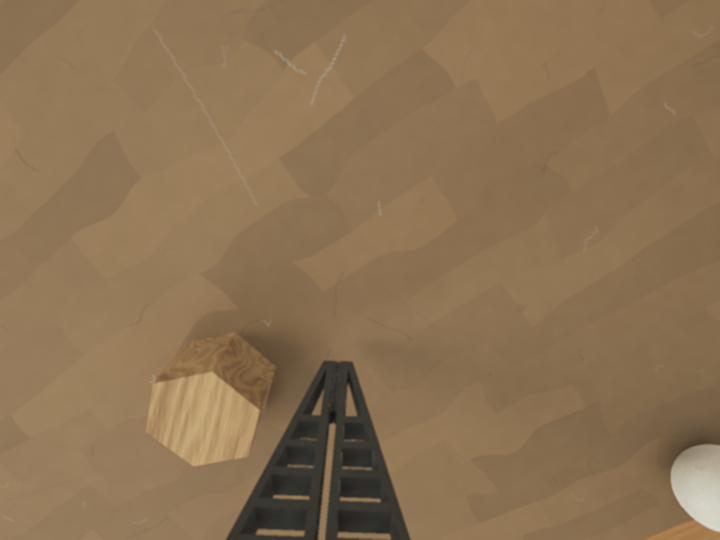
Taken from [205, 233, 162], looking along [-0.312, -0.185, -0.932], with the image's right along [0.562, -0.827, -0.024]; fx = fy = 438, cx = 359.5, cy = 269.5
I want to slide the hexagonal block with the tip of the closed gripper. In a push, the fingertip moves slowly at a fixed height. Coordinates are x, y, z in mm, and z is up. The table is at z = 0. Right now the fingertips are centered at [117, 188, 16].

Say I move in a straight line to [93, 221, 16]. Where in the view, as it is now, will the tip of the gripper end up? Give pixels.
[235, 368]

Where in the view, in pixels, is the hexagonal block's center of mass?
[214, 397]

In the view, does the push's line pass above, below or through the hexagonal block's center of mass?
Above it

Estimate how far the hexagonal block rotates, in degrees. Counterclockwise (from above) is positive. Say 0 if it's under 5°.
21

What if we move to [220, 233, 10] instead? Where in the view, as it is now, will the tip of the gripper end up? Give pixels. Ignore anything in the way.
[399, 57]

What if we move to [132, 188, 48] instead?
[357, 391]
